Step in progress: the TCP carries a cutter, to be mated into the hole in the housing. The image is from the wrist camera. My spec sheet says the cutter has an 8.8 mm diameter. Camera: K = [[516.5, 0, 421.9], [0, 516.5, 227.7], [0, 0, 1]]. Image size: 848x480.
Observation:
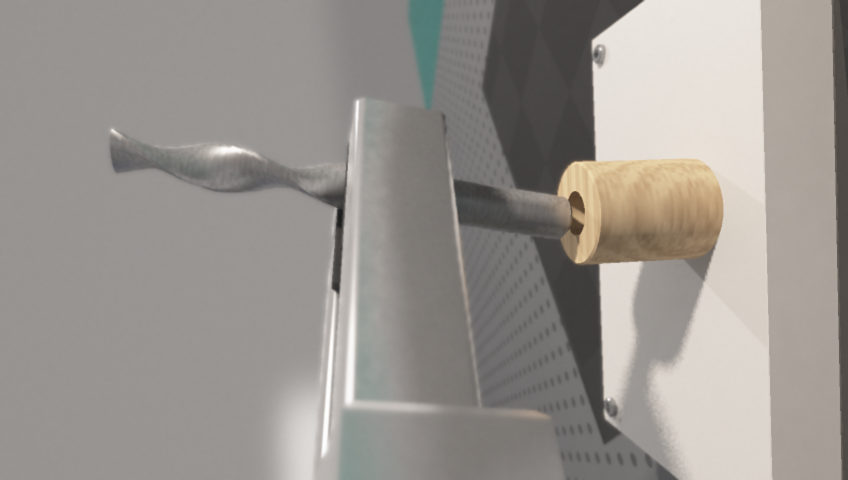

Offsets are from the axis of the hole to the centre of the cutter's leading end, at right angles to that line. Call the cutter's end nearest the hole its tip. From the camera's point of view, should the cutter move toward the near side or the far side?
Toward the near side.

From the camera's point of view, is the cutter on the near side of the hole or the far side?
The far side.

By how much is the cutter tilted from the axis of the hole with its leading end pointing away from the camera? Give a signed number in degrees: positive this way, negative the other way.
7

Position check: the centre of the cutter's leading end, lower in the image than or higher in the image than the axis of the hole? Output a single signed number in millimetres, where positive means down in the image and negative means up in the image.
0.9

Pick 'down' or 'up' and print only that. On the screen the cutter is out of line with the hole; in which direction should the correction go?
up

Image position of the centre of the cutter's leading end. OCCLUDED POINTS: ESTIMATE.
(563, 218)

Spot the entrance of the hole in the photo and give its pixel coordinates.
(575, 213)

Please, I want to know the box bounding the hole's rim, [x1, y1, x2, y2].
[566, 191, 585, 236]

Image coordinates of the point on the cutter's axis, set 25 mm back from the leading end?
(446, 201)

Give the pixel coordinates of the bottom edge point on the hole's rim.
(576, 236)

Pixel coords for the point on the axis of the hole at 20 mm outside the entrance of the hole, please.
(478, 217)

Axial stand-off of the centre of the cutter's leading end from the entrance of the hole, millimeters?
2.1 mm

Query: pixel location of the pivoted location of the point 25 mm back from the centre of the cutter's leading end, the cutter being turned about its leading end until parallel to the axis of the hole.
(442, 224)

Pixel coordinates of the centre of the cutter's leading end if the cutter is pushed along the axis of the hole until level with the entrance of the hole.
(573, 218)

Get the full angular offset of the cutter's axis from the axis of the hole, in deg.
12
